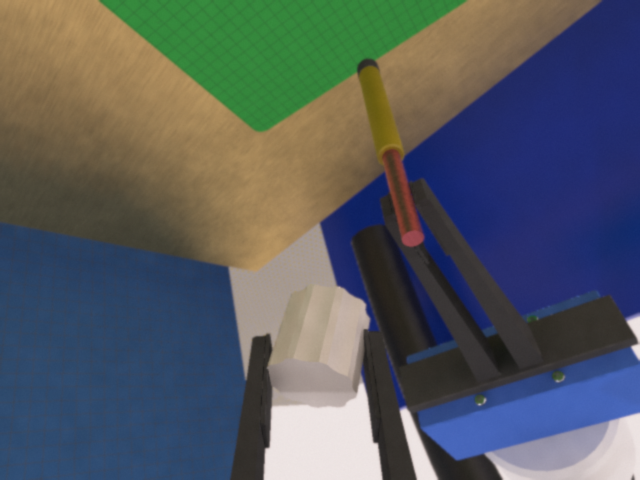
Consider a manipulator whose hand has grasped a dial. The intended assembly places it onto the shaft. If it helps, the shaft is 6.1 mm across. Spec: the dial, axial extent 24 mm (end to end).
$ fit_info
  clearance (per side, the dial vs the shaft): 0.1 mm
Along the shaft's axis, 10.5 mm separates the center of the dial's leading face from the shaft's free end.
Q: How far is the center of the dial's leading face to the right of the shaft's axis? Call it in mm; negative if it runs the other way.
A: -26.8
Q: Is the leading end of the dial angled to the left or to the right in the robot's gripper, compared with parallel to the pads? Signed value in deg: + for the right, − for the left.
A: 14
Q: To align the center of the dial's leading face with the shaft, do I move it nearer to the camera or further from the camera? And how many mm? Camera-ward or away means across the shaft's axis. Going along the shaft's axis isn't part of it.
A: 13.4 mm nearer
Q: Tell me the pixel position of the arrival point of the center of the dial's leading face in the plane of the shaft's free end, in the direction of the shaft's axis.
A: [326, 283]
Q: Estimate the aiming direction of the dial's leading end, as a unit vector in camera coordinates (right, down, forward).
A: [0.21, -0.69, 0.70]
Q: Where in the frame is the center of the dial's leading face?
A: [328, 310]
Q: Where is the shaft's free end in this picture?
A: [412, 238]
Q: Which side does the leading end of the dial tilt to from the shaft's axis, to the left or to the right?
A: Right
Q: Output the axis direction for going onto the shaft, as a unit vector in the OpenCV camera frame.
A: [-0.04, -0.69, 0.72]
